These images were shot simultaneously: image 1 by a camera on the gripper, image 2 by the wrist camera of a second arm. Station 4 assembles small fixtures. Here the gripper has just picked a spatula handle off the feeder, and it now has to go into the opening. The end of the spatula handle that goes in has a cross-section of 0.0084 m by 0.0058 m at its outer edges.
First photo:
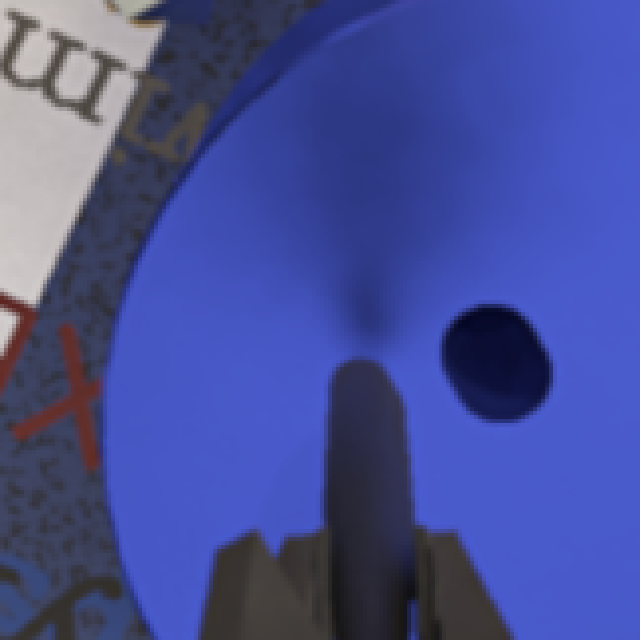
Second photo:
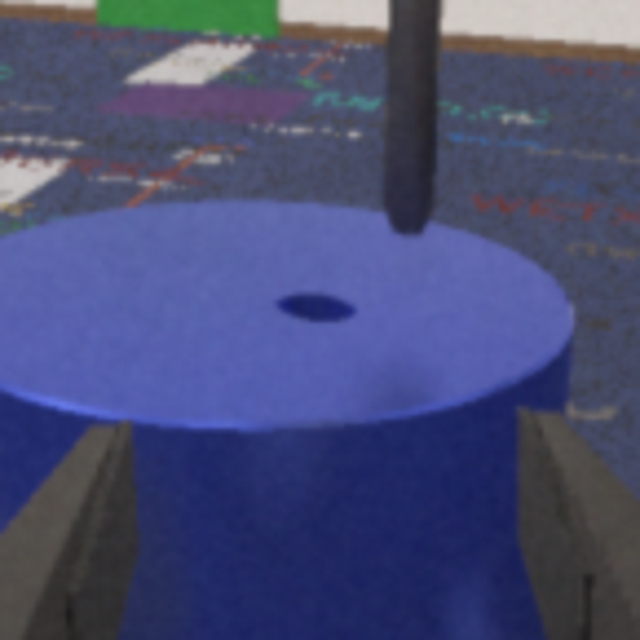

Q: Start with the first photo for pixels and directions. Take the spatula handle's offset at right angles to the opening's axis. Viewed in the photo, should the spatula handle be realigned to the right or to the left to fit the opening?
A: Right
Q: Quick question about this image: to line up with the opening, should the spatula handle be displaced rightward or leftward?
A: It should be displaced rightward.
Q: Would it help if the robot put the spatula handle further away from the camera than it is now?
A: Yes
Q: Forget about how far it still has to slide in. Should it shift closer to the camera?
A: No
